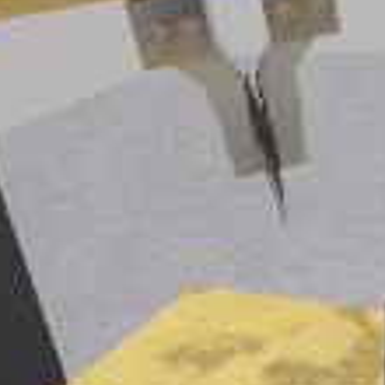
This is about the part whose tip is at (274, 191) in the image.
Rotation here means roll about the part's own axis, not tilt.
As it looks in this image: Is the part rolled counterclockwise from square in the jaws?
Yes

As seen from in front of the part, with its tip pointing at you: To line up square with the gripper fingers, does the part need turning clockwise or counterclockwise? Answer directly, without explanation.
Clockwise

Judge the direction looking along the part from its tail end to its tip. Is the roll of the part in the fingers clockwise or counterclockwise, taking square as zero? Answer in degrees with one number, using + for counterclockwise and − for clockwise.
-7.9
